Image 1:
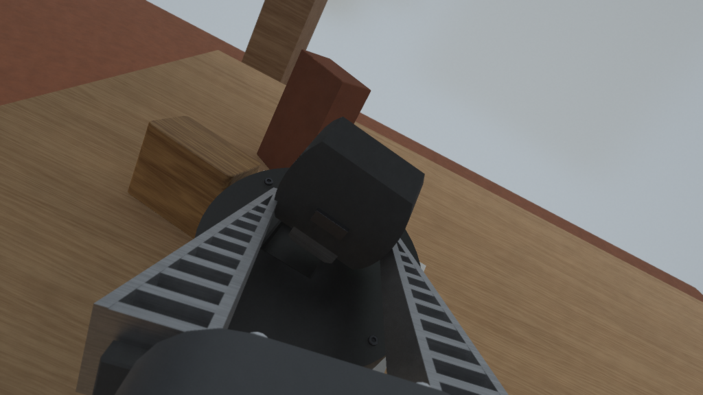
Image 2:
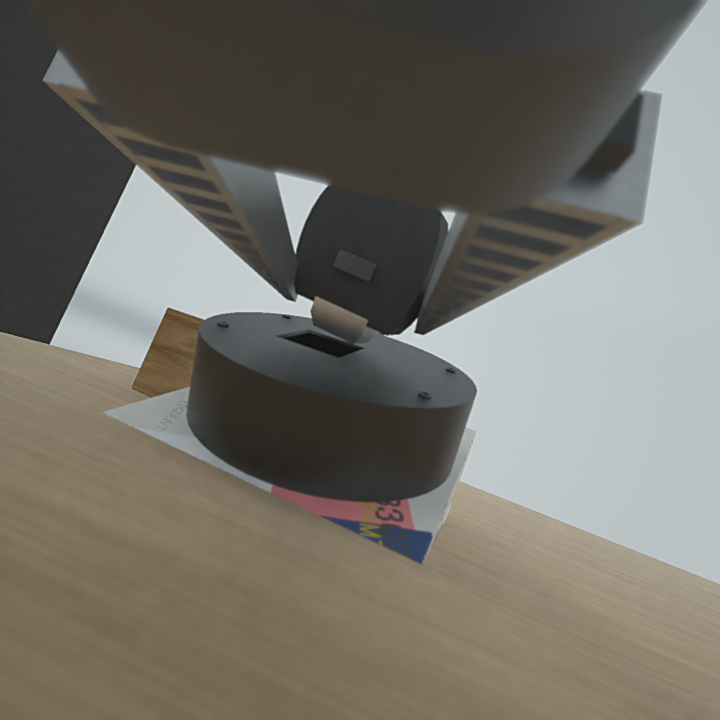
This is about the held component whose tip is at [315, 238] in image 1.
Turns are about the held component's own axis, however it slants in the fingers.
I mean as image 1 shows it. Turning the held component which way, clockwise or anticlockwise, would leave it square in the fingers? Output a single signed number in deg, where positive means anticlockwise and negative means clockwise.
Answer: 13

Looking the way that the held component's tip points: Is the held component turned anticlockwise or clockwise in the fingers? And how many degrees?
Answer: Clockwise, 13 degrees

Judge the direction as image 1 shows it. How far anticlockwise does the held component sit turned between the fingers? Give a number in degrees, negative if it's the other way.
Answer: -13

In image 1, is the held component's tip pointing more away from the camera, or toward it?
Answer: Away

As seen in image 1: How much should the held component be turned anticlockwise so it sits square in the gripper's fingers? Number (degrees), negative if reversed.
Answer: 13
